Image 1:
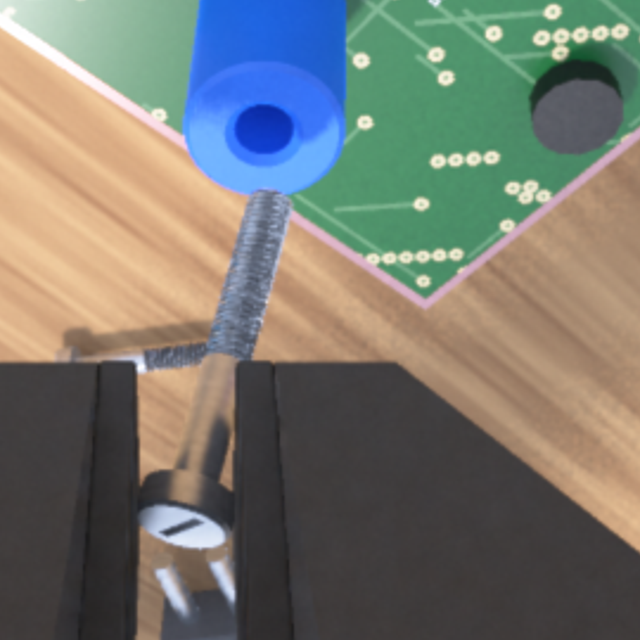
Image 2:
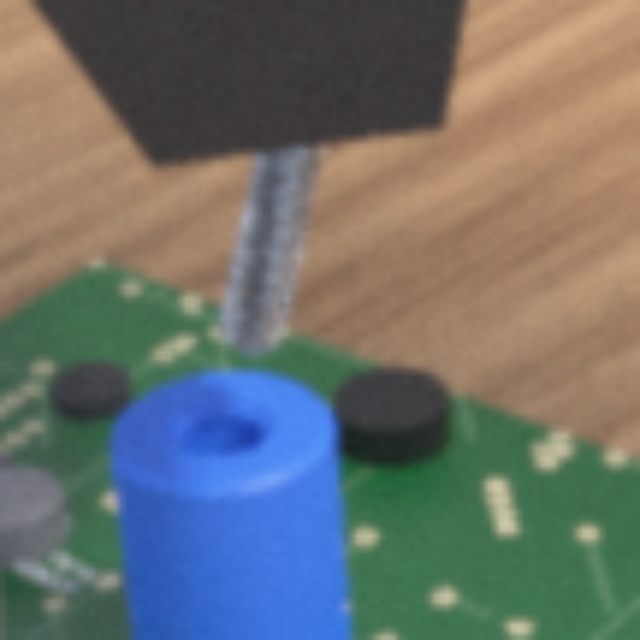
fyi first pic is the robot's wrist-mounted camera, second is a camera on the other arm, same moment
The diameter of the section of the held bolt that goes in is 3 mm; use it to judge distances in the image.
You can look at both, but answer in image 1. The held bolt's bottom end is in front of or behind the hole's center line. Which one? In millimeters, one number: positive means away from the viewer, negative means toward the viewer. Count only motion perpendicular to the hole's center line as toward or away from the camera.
1.7
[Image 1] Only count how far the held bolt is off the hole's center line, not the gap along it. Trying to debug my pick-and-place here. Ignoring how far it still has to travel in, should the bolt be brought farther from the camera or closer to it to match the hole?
Closer
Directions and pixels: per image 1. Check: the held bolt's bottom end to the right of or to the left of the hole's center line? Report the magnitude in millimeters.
Right, 0.7 mm
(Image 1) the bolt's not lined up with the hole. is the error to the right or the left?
to the right
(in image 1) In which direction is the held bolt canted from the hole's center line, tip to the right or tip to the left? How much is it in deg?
Right, 9.7°
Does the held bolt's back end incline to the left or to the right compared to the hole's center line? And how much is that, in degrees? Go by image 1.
Left, 9.7°
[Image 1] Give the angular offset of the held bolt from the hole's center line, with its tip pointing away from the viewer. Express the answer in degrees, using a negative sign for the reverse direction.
-14.6
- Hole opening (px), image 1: (263, 135)
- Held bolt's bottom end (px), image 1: (270, 201)
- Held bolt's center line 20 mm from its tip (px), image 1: (196, 471)
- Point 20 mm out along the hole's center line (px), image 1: (249, 345)
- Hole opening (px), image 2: (221, 427)
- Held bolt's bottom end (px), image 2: (249, 332)
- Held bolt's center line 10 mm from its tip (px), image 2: (285, 171)
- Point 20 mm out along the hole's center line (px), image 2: (184, 52)
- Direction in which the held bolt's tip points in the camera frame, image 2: [-0.25, 0.72, 0.65]
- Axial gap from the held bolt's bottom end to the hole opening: 4.8 mm
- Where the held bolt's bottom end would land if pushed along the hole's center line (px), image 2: (257, 418)
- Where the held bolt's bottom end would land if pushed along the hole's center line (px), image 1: (273, 156)
